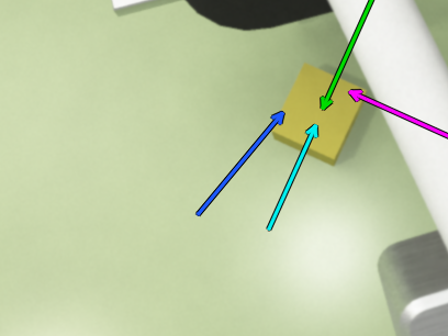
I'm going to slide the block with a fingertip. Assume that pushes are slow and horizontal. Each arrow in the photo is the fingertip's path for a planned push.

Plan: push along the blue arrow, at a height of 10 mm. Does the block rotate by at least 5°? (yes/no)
yes
